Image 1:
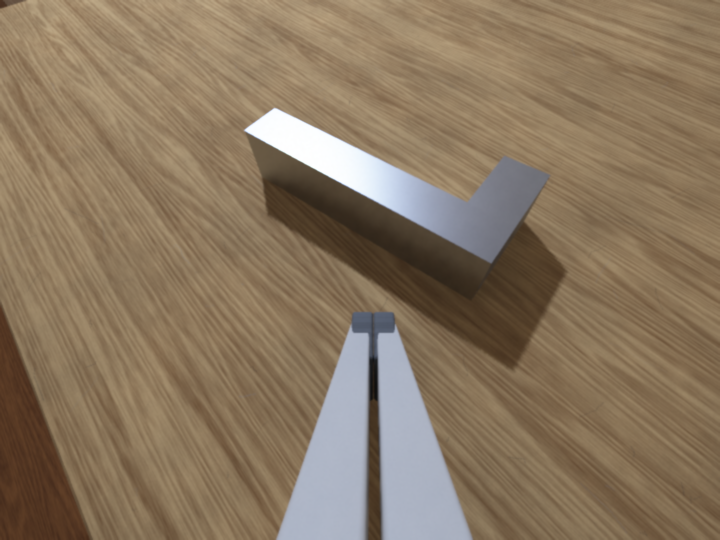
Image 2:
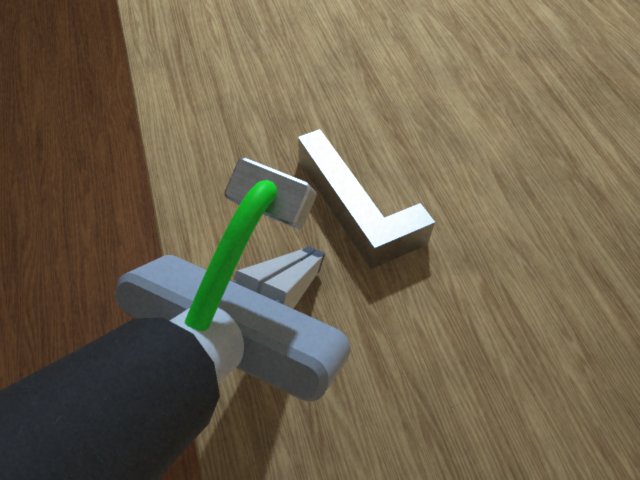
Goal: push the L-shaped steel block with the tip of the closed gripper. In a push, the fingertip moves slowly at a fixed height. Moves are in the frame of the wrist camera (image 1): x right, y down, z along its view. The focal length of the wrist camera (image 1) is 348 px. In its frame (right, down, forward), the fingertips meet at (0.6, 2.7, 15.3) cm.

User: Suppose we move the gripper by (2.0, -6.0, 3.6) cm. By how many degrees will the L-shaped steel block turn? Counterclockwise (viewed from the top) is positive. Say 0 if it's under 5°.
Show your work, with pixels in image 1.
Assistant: The push goes from (373, 331) to (408, 209).
In image 1, it goes mostly up.
The center of mass is at (391, 200). Projected to the push's height, it's at (391, 208).
The push's line passes right of the center of mass.
Pushing up, right of the center of mass, turns it counterclockwise.
Answer: 20

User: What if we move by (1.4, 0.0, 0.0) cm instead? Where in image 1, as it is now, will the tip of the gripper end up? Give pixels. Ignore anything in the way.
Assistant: (405, 331)

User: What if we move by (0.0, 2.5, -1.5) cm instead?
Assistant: (374, 400)

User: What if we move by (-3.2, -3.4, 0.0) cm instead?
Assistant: (301, 253)

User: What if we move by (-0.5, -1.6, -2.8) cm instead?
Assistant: (361, 300)
